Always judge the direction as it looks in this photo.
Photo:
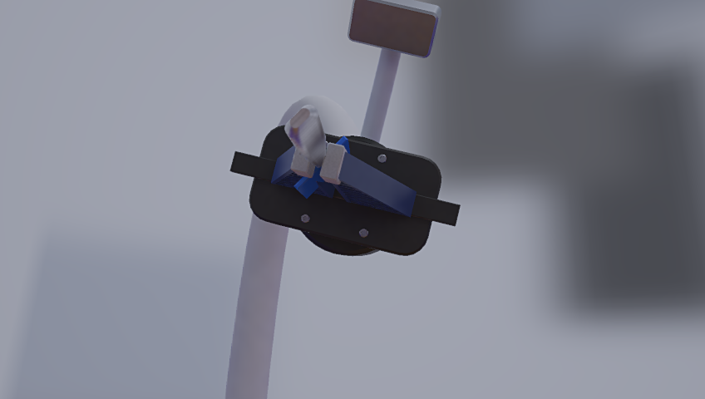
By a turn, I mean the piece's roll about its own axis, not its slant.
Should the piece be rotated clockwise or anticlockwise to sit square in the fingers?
anticlockwise
